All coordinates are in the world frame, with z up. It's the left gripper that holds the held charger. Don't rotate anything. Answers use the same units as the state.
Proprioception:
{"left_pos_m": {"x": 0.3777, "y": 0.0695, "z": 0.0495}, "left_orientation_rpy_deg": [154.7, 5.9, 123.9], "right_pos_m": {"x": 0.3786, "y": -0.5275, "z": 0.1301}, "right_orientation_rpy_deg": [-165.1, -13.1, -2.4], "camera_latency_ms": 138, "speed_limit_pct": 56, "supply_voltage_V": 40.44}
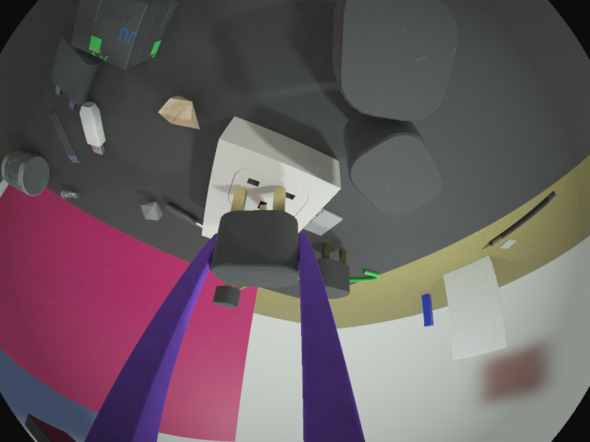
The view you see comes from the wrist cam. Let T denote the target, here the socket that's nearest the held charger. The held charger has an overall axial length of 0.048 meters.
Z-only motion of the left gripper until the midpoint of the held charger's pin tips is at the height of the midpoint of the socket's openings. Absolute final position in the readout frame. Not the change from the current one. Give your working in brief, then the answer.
Now at {"x": 0.3777, "y": 0.0695, "z": 0.0495}
Move by {"x": 0.0000, "y": 0.0000, "z": -0.0024}
x: 0.3777 + 0.0000 = 0.3777
y: 0.0695 + 0.0000 = 0.0695
z: 0.0495 - 0.0024 = 0.0471
=> {"x": 0.3777, "y": 0.0695, "z": 0.0471}
